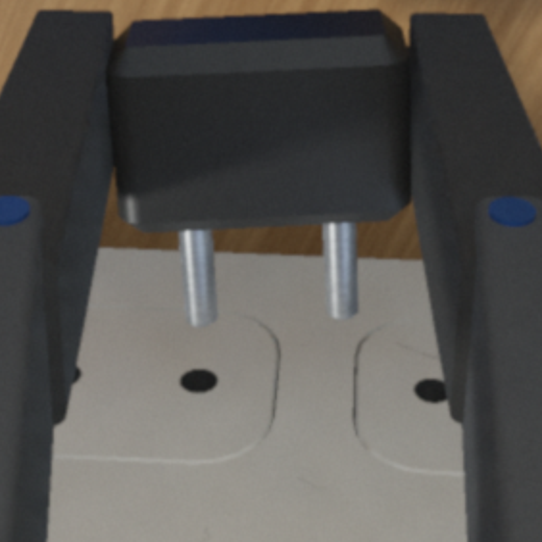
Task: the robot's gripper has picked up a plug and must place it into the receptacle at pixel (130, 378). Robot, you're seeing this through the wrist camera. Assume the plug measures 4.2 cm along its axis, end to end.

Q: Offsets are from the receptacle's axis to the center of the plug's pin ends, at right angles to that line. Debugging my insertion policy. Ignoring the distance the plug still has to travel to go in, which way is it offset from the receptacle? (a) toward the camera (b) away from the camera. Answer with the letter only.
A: a
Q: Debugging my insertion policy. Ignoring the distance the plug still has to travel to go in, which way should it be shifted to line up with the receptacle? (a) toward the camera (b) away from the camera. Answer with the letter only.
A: b
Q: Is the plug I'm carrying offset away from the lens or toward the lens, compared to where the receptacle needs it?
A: It's offset toward the lens.
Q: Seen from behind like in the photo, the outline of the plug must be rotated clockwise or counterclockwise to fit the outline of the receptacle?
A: clockwise
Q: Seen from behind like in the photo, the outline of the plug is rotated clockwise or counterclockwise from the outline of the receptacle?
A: counterclockwise
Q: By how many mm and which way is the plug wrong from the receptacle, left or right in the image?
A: 19.5 mm right
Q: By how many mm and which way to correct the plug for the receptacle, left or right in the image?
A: 19.5 mm left
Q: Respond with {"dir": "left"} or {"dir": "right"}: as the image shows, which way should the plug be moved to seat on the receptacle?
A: {"dir": "left"}
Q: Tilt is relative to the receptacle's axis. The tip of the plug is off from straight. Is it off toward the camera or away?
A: toward
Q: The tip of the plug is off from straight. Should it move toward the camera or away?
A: away
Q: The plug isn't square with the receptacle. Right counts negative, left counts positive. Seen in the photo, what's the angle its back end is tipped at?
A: 3°
